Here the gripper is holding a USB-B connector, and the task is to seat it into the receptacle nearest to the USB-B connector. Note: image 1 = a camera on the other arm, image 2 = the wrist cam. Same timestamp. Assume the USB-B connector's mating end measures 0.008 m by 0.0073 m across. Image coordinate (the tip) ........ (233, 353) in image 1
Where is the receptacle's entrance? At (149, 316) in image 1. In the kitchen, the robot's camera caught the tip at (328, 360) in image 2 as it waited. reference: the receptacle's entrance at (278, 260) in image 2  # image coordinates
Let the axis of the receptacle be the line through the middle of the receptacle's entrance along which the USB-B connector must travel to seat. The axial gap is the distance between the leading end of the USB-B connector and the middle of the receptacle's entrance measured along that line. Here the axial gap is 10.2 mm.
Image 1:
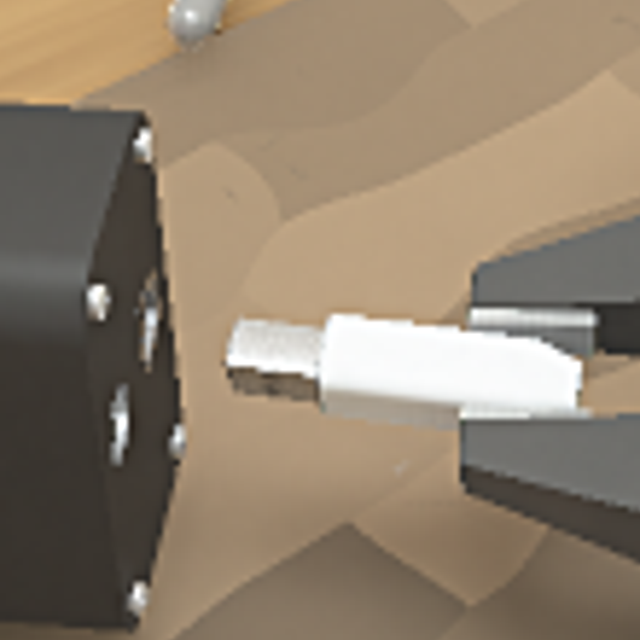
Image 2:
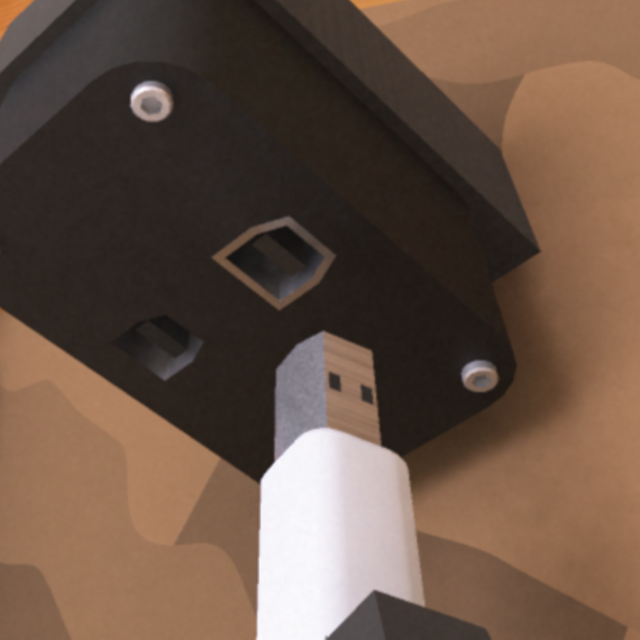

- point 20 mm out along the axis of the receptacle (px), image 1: (305, 328)
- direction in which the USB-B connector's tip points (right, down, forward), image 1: [-0.99, -0.12, 0.10]
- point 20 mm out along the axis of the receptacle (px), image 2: (281, 416)
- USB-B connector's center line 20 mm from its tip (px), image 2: (337, 563)
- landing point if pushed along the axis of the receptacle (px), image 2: (322, 287)
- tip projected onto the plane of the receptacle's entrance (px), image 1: (154, 347)

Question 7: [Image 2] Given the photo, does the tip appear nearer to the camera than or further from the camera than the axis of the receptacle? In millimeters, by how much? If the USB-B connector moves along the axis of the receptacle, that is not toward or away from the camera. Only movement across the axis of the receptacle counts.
further, 4 mm

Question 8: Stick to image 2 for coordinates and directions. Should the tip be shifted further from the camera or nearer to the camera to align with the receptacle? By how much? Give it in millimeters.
nearer, 4 mm

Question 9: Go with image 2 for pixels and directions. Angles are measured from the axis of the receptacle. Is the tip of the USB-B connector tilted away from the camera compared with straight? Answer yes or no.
no

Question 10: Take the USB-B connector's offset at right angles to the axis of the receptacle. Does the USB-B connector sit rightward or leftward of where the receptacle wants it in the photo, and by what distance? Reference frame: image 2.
Rightward, 5 mm

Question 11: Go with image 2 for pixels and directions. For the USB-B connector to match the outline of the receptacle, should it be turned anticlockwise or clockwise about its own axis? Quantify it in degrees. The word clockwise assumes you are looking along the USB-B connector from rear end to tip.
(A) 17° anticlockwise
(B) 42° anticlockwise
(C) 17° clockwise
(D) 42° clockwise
C
